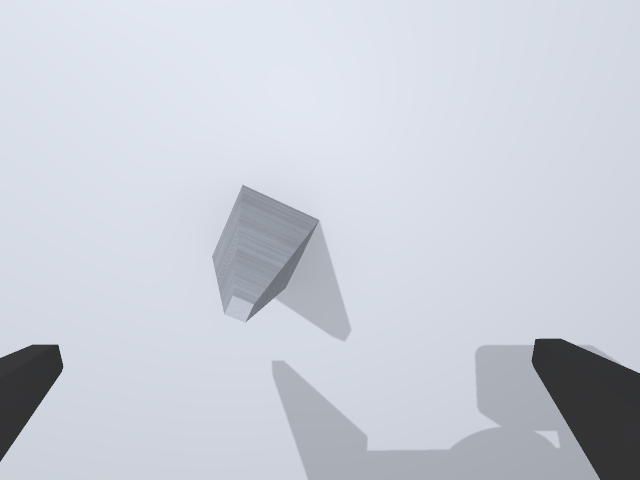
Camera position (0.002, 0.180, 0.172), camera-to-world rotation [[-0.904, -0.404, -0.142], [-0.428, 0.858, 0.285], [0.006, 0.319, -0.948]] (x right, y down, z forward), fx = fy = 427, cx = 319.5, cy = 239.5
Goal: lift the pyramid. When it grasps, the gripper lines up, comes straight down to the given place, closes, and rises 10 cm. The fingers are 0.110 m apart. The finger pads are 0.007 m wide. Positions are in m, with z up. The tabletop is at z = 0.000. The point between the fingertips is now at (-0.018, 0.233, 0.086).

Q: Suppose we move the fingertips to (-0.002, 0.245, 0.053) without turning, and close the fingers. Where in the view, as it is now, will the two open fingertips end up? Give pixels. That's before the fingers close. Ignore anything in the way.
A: (59, 304) and (416, 300)

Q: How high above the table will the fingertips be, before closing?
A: 0.053 m

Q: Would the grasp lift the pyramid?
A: Yes
